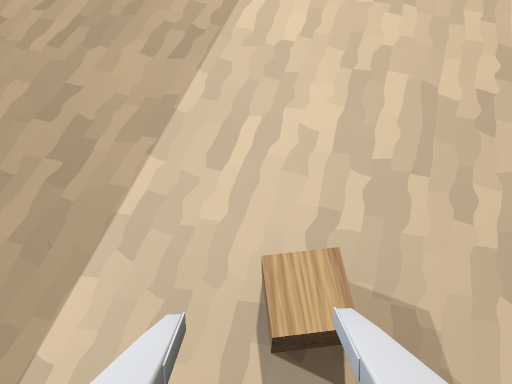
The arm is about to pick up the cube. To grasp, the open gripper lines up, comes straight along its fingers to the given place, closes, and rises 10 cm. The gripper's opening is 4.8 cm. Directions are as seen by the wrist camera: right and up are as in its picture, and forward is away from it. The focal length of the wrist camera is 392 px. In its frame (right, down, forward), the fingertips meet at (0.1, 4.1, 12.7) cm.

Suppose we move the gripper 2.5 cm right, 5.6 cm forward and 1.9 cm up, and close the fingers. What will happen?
The fingers miss it, and close on air.

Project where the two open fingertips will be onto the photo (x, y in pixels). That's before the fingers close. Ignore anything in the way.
(260, 241) and (363, 237)

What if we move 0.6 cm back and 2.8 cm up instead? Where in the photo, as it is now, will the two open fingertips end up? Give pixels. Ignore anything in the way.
(182, 236) and (337, 231)
